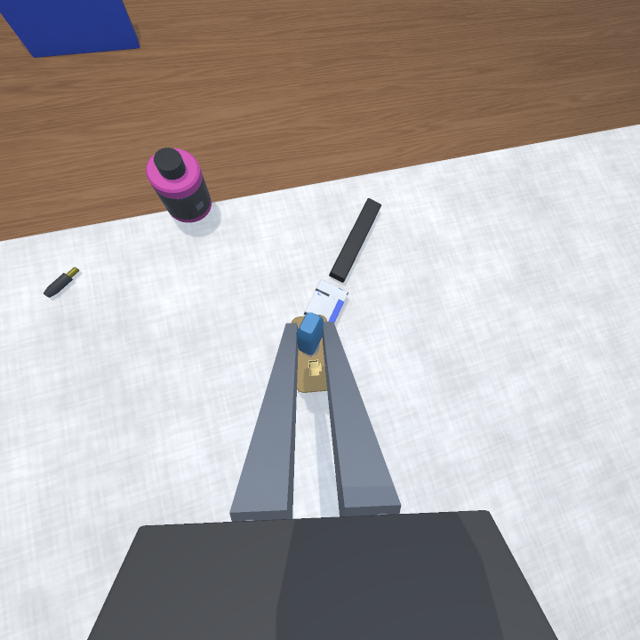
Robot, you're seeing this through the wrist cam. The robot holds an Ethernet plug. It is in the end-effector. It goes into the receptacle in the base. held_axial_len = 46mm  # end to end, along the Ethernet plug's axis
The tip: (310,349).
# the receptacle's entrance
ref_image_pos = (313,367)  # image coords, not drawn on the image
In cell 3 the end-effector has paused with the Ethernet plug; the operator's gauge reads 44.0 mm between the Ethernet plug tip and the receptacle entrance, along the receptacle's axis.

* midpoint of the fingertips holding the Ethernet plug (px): (310,331)
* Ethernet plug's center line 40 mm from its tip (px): (310,326)
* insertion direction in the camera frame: [0.03, 0.20, 0.98]
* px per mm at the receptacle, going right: 1.2
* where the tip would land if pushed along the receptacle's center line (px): (312,355)
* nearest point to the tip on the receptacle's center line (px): (311,364)
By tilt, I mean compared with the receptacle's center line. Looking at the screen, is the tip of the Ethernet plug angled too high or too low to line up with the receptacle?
Too low
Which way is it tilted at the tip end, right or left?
left
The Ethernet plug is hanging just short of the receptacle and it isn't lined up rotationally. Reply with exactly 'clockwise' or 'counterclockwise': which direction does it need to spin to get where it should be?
counterclockwise
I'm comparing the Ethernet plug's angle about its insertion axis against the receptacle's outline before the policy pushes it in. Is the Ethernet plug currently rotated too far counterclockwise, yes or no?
No.
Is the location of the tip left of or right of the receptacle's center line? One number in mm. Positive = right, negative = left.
-0.8
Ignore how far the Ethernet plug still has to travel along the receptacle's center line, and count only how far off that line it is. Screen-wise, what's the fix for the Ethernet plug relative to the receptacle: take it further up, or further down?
Take it further down on the screen.
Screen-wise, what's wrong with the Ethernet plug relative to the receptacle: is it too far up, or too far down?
It's too far up on the screen.
